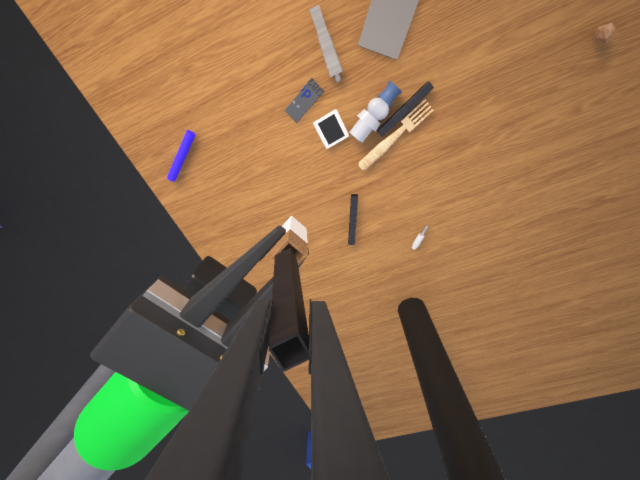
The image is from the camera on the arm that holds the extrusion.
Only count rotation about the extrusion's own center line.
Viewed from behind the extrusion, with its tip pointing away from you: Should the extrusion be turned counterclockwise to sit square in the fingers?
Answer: no
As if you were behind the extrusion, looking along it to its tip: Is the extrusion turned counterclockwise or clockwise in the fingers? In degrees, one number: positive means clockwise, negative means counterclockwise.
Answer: -27
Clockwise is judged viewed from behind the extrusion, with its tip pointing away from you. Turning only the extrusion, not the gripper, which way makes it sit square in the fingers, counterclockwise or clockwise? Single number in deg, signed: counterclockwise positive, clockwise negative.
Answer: -27
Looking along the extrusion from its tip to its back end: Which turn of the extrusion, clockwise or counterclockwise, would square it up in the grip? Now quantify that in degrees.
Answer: counterclockwise, 27°
